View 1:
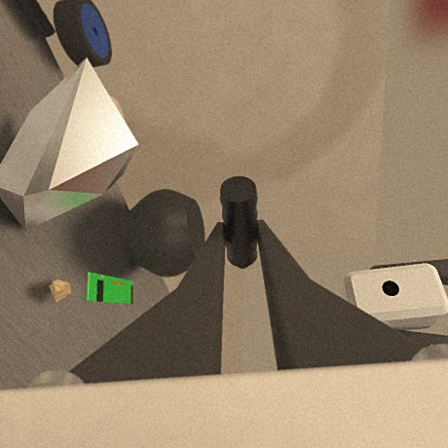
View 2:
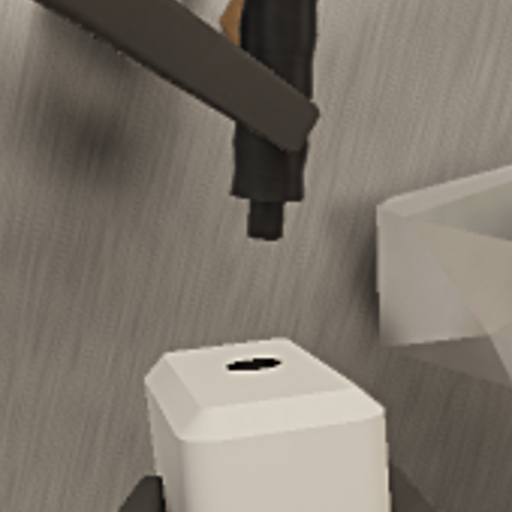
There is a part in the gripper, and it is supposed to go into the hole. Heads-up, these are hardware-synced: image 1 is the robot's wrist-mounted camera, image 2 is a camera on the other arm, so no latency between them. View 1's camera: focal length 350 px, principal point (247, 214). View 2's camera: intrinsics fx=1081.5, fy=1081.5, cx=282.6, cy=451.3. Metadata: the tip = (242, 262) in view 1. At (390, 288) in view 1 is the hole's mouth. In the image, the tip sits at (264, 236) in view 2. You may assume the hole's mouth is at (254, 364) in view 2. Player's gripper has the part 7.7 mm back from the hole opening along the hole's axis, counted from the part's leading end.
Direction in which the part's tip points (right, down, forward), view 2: [-0.07, 0.93, 0.37]
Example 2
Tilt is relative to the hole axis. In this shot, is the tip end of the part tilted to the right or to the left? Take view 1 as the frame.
It's tilted to the left.
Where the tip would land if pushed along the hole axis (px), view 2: (269, 292)
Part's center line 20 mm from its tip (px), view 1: (240, 227)
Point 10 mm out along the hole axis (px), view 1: (397, 277)
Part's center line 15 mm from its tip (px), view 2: (272, 123)
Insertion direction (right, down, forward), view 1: [0.15, 0.52, 0.84]
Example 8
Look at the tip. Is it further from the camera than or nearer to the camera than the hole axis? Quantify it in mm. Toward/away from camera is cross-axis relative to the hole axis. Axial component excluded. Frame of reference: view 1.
1.7 mm further
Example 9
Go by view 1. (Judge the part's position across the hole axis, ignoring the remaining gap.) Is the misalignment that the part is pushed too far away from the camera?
Yes
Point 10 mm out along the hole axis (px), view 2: (244, 259)
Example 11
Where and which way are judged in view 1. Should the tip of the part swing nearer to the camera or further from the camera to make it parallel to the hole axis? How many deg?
9° further
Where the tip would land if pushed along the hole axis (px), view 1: (246, 271)
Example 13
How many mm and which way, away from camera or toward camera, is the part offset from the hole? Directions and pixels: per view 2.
49.4 mm away from the camera.
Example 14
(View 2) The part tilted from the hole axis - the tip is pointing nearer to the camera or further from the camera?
Further
